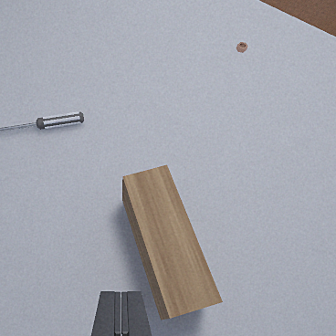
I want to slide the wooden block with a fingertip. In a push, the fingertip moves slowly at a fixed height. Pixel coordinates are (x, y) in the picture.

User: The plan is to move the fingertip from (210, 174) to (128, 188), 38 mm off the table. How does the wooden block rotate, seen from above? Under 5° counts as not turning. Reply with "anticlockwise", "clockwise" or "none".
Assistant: anticlockwise
